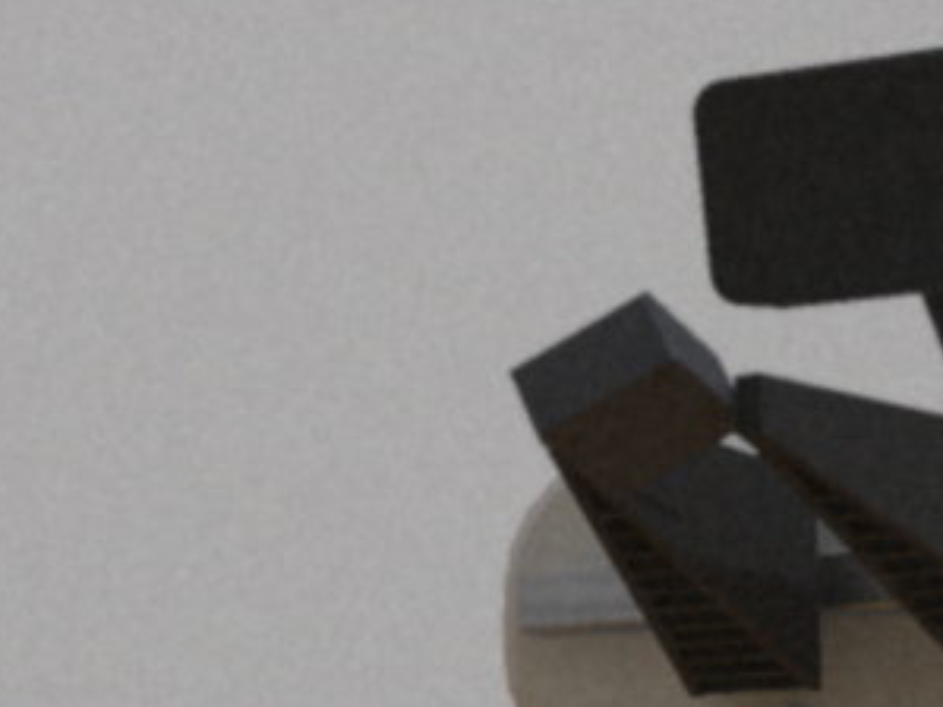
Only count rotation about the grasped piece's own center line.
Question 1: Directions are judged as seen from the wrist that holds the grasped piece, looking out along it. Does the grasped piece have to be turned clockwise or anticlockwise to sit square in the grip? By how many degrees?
anticlockwise, 25.3°
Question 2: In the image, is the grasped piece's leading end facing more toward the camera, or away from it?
toward
